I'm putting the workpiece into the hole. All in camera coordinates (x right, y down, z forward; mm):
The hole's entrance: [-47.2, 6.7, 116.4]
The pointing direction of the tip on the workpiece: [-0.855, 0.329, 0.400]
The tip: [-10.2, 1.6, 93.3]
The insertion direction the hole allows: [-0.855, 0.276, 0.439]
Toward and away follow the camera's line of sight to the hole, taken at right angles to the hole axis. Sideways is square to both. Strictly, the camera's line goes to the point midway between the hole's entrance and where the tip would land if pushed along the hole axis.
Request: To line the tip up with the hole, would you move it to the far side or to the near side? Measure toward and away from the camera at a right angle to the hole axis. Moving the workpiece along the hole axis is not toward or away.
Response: far side
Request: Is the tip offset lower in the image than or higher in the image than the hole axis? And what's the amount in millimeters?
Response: lower, 6 mm
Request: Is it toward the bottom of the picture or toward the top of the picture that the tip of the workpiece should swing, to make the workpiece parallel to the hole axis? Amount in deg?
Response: up, 3°
